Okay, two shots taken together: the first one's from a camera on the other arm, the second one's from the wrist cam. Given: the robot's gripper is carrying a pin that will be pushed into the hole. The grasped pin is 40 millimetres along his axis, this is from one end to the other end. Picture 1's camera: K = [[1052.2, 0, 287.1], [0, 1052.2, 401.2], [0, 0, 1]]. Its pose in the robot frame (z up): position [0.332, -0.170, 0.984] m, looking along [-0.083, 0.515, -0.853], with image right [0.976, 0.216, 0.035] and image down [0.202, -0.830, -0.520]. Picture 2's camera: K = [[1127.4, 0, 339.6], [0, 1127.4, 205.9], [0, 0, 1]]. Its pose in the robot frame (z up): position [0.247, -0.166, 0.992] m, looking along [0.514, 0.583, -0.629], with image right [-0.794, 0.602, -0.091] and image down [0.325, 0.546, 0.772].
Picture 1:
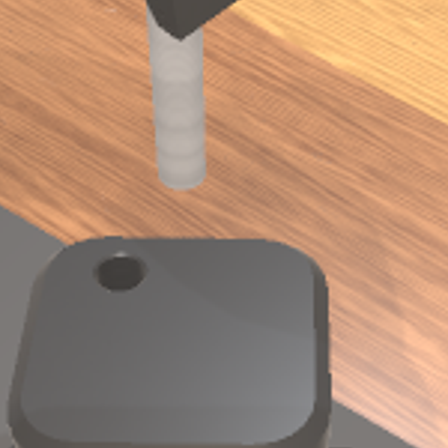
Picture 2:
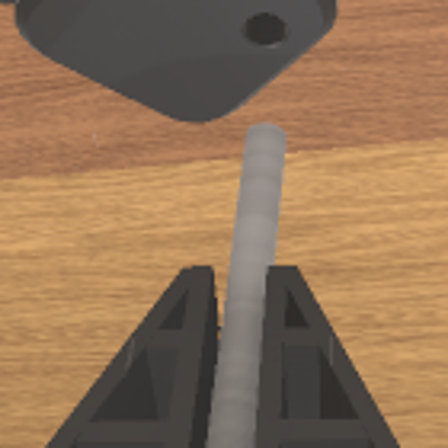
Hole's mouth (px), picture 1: (120, 271)
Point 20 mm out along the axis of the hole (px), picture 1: (93, 89)
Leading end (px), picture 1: (181, 173)
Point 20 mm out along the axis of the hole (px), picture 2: (259, 187)
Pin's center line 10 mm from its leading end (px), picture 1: (177, 82)
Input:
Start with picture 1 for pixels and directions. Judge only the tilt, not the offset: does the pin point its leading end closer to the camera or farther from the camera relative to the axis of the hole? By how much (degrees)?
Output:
Farther, 3 degrees
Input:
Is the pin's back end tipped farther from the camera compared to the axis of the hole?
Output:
No
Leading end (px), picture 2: (266, 136)
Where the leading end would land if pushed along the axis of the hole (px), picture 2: (268, 81)
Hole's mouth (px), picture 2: (265, 31)
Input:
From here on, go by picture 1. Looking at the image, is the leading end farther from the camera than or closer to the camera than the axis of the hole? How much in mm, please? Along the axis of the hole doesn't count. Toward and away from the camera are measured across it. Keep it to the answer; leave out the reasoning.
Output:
Farther, 3.9 mm
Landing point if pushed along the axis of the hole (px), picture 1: (186, 236)
